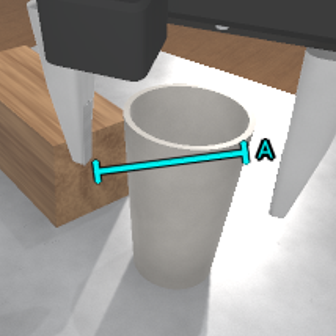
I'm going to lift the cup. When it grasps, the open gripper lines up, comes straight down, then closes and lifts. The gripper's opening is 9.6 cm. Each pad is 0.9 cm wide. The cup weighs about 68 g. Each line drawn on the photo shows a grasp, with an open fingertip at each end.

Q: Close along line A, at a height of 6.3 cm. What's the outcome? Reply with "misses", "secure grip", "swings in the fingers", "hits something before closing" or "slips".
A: secure grip
